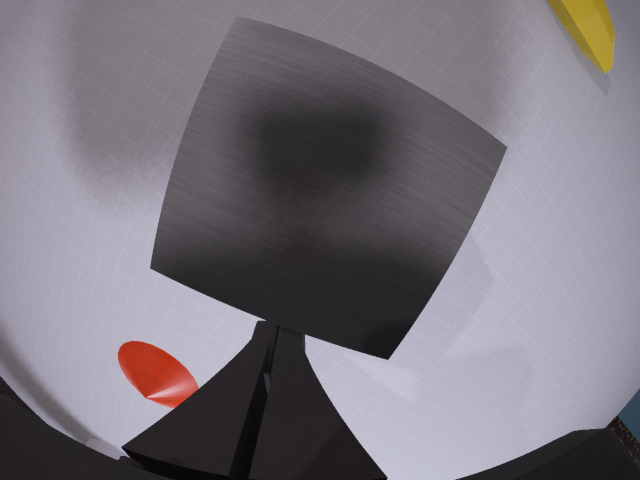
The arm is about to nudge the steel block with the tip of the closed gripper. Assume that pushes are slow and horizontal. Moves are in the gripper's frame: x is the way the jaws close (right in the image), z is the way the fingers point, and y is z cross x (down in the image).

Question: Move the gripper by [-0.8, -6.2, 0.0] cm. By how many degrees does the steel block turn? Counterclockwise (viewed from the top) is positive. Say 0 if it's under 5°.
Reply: -28

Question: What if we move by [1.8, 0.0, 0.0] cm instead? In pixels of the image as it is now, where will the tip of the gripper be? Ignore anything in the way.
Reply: [328, 336]

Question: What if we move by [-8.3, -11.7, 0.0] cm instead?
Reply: [76, 59]
